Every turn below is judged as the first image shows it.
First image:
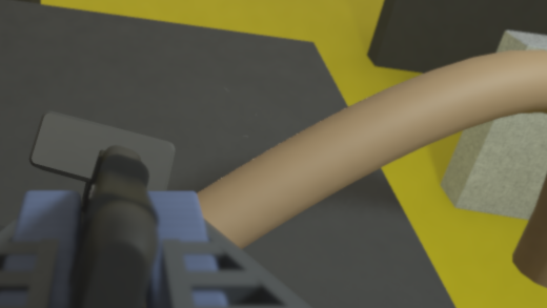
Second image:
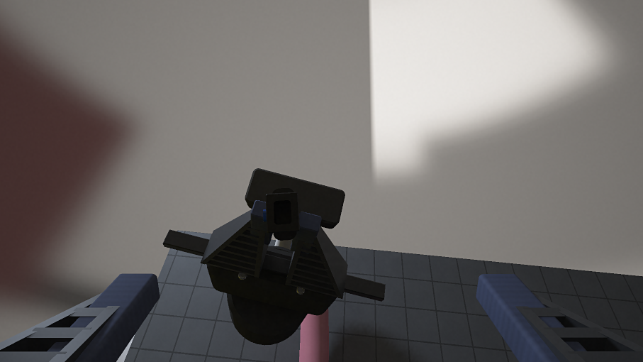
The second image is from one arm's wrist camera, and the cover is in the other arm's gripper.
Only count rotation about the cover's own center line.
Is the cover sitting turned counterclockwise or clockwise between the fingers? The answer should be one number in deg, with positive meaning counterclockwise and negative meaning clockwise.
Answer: -17.8
